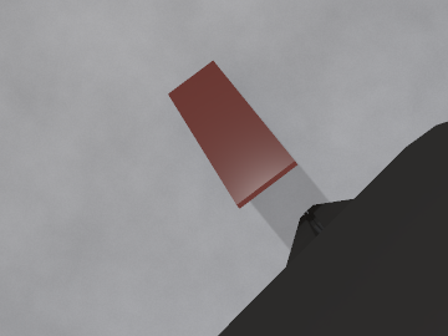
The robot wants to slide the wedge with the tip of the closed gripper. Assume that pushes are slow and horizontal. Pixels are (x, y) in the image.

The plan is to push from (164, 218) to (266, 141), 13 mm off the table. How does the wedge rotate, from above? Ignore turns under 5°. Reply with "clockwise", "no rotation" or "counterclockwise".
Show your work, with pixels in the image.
In the image, it goes mostly right.
The center of mass is at (236, 140).
The push's line passes below the center of mass.
Pushing right, below the center of mass, turns it counterclockwise.
Answer: counterclockwise
